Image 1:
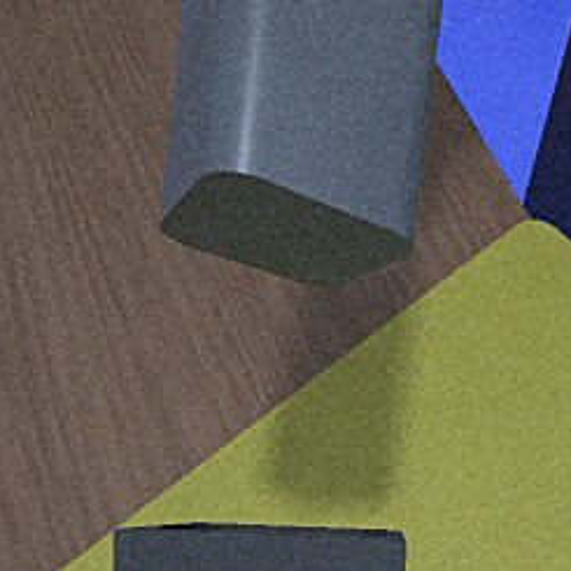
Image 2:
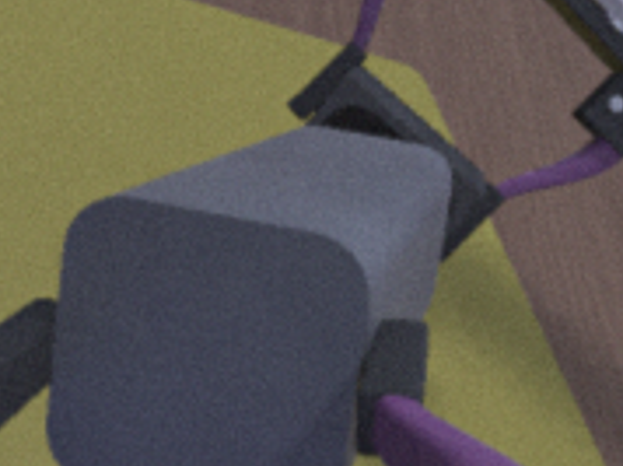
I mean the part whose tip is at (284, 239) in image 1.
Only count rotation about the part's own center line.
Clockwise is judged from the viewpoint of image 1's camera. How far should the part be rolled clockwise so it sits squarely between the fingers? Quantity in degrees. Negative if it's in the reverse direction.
7
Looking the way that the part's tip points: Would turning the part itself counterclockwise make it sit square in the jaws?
yes
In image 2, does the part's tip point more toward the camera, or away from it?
away
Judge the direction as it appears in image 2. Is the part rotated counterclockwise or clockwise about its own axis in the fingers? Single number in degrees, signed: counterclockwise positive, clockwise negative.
-7
